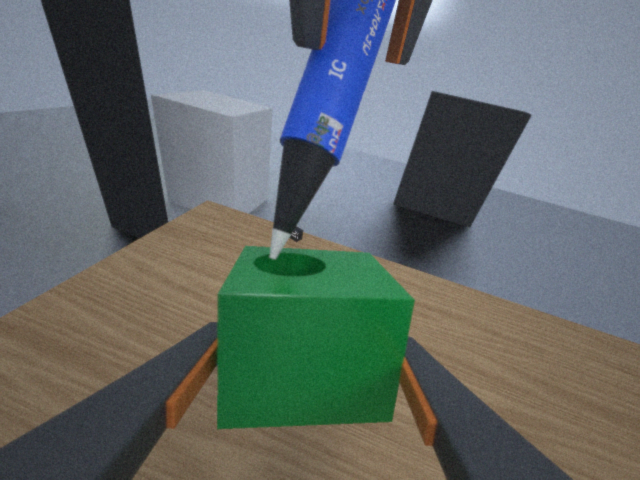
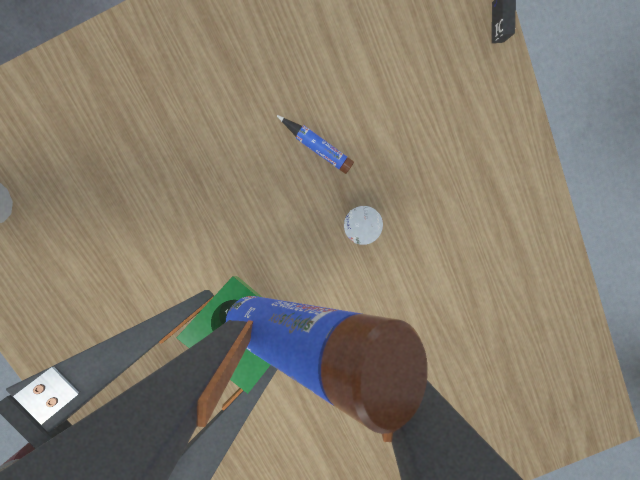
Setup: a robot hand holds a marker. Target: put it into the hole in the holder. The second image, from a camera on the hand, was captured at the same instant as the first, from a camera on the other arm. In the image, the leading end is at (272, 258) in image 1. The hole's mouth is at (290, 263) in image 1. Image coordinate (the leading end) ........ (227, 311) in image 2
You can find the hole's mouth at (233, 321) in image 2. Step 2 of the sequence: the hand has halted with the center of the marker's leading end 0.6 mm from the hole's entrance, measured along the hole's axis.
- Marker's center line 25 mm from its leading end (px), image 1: (300, 178)
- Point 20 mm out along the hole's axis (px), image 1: (295, 194)
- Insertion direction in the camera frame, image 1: [-0.10, 0.97, 0.24]
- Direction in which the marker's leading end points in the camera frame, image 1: [-0.33, 0.94, -0.03]
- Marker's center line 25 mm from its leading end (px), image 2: (243, 317)
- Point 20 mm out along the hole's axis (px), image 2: (229, 328)
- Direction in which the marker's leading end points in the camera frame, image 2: [-0.57, 0.10, 0.82]
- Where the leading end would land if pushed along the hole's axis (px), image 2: (227, 311)
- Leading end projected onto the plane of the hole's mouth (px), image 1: (272, 260)
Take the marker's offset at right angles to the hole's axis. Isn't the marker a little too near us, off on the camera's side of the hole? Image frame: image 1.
No
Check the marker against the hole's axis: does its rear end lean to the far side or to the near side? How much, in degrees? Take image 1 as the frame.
Far side, 13°
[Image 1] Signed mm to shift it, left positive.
-5.3 mm
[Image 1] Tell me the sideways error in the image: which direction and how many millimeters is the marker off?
Left, 5.3 mm
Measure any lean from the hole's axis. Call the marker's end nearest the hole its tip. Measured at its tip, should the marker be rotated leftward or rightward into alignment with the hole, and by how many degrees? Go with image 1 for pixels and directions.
Rightward, 16°
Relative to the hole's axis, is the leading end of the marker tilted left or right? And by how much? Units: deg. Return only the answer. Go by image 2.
Left, 20°
